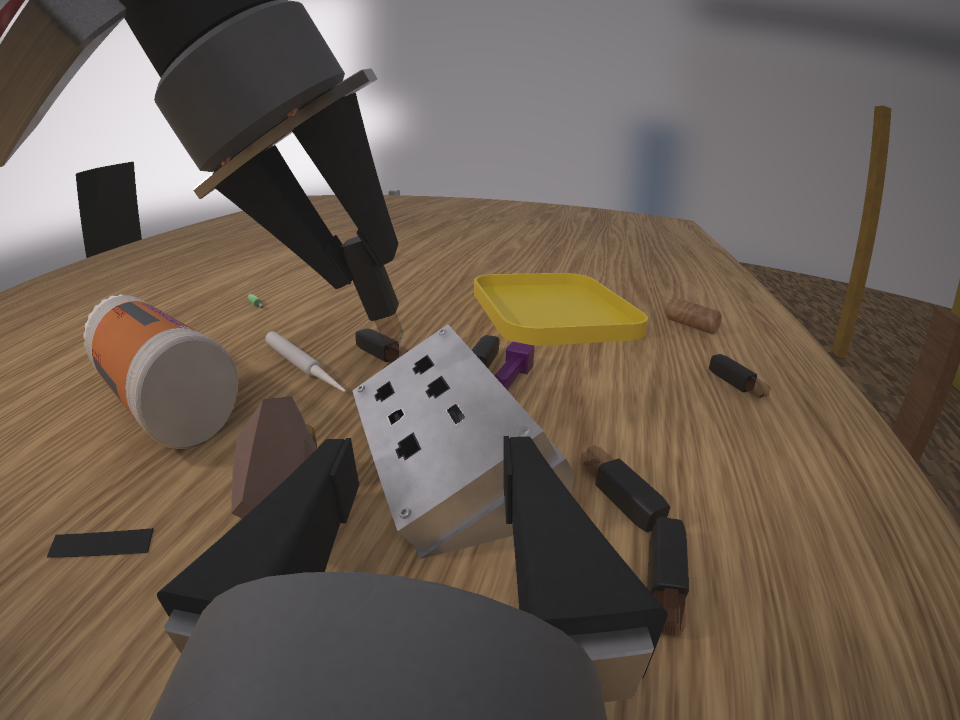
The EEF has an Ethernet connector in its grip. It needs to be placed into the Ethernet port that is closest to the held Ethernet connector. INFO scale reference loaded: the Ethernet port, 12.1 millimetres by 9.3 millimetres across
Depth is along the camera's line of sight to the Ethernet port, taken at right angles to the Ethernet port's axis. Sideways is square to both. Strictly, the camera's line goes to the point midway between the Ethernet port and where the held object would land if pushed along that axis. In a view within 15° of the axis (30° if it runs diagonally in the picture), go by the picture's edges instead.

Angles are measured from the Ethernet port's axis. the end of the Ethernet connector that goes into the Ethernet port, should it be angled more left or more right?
right

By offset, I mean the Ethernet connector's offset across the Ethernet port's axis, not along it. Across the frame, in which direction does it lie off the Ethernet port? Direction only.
left

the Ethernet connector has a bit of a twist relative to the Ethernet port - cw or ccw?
cw

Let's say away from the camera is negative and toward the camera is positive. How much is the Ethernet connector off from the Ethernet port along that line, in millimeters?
+6.7 mm
